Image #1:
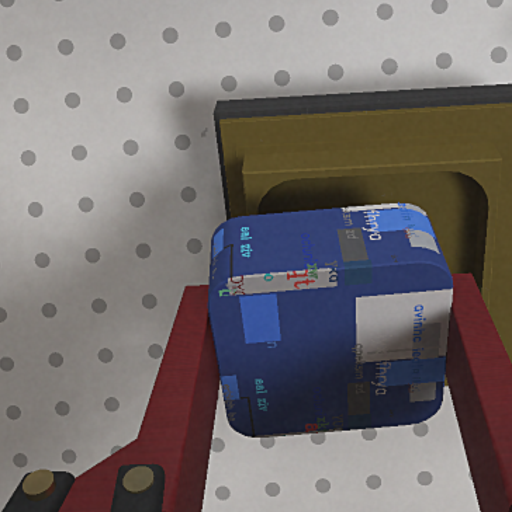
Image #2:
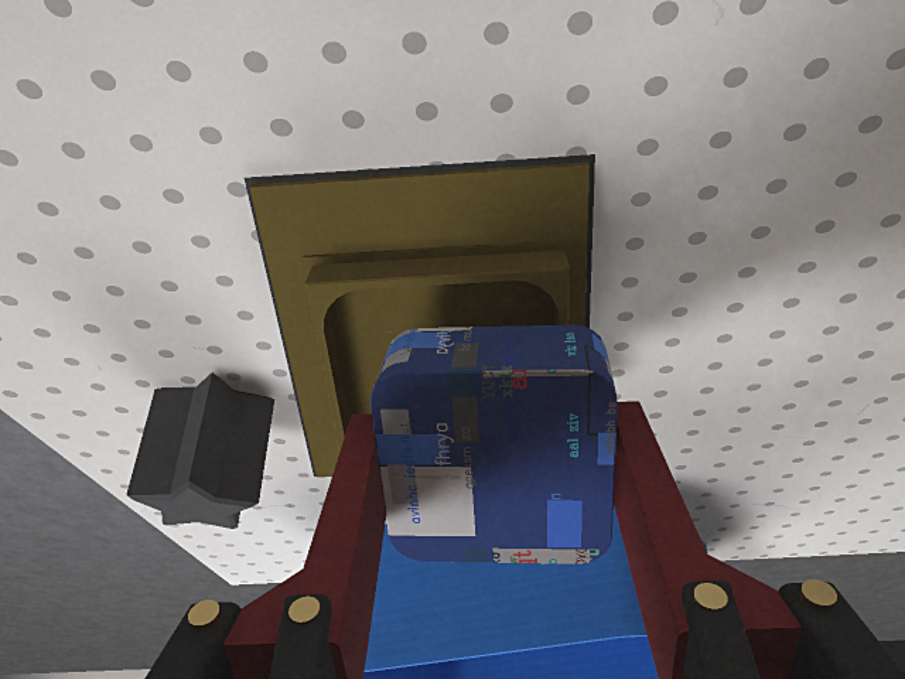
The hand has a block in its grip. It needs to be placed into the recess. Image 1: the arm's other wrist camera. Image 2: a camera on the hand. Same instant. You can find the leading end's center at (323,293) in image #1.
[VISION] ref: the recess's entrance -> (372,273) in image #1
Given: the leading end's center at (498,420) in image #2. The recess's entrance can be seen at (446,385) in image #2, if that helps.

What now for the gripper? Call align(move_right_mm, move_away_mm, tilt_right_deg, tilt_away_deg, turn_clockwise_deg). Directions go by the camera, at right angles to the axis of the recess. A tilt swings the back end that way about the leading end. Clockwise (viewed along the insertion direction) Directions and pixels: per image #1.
align(11.9, 3.4, -4, -6, 0)
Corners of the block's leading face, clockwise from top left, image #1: (206,218), (432,199), (422,357), (231,374)
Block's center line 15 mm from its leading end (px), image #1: (330,340)
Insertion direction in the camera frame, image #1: [0.02, -0.49, 0.87]
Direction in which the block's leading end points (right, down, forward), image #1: [-0.05, -0.56, 0.82]
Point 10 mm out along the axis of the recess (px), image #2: (445,410)
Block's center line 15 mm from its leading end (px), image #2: (496,459)
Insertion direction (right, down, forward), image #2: [0.02, -0.52, 0.85]
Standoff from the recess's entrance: 0.0113 m
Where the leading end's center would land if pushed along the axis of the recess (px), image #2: (496,391)
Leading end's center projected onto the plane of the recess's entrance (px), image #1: (322,266)
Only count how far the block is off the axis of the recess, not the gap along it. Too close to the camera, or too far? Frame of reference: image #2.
Too far.
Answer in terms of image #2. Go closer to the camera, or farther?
Closer.
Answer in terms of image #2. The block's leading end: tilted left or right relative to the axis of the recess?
Right
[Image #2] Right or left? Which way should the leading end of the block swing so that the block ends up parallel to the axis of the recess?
Left
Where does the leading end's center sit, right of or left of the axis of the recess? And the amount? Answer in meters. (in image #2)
0.0122 m right
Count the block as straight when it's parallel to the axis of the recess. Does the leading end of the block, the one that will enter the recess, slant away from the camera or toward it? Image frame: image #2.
away
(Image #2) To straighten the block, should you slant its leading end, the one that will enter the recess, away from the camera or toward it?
toward
